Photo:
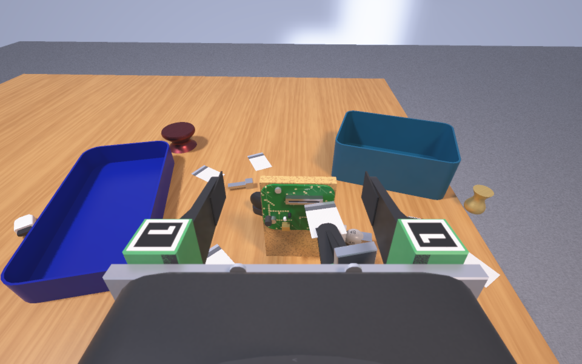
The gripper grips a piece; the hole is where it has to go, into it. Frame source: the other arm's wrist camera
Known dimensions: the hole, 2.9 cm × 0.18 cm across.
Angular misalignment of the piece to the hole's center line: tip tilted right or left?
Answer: Left
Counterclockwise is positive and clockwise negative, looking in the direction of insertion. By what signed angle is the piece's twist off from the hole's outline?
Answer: +5°
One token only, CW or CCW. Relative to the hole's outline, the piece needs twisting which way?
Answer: CW
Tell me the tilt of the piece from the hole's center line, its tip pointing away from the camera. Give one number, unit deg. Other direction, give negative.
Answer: 10
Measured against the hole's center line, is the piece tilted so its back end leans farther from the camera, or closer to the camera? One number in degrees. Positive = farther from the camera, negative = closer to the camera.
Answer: -10
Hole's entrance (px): (304, 201)
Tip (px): (319, 203)
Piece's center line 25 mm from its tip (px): (324, 219)
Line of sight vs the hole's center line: 43 deg
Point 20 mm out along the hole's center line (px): (304, 217)
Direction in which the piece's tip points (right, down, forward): [-0.09, -0.48, 0.87]
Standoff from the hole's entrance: 2 mm
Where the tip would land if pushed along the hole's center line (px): (318, 201)
